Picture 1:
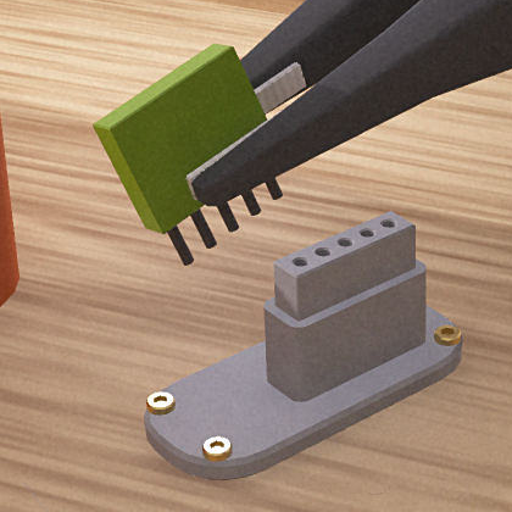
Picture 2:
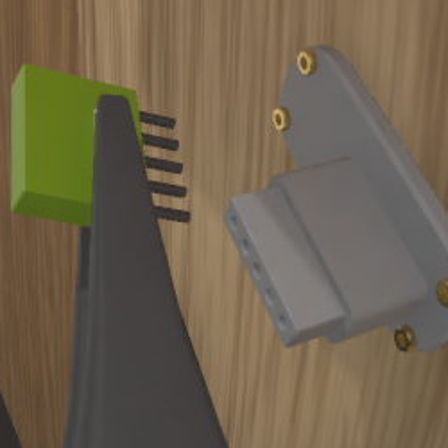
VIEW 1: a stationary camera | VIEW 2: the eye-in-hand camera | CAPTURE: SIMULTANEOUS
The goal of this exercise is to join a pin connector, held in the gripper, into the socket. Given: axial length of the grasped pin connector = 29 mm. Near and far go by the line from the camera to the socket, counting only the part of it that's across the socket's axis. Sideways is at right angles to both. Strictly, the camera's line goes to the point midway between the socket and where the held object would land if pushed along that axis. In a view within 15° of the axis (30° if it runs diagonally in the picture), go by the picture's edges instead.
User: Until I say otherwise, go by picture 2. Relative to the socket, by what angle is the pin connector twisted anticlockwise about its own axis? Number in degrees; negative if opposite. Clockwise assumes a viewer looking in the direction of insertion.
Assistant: 0
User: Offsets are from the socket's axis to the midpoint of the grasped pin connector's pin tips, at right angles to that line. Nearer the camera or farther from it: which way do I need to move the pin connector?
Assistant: Nearer the camera.
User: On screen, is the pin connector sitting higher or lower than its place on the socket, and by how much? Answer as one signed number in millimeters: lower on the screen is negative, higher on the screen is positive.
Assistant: +20.3 mm
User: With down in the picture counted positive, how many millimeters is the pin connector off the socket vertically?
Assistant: -20.3 mm
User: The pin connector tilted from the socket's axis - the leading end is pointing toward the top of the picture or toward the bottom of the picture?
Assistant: down
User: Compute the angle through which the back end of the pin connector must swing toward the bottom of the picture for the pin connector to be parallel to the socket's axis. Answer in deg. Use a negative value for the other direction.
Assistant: +20
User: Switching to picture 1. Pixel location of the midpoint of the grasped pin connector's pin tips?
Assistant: (234, 228)
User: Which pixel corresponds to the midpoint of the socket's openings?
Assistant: (345, 242)
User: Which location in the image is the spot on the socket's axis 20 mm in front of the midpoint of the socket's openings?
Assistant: (344, 143)
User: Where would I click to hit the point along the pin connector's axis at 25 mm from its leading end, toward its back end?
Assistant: (174, 106)
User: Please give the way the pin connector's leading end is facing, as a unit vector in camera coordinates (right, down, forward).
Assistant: [0.36, 0.84, 0.41]
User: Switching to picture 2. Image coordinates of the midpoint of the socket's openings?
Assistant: (257, 271)
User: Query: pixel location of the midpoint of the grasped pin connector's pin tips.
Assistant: (180, 168)
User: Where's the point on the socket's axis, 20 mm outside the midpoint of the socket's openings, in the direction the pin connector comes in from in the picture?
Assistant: (147, 300)
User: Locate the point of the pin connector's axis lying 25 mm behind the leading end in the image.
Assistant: (42, 139)
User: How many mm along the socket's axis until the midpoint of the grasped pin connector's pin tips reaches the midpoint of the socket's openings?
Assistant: 7.7 mm
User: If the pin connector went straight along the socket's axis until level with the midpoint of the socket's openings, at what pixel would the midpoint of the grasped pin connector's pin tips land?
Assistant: (220, 160)
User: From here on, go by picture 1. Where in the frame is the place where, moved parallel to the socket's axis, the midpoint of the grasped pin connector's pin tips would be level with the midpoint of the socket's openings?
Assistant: (235, 267)
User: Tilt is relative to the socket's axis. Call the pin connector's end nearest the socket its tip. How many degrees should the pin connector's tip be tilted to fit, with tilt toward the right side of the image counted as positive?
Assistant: -21°
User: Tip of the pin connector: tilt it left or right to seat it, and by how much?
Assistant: Left by 21°
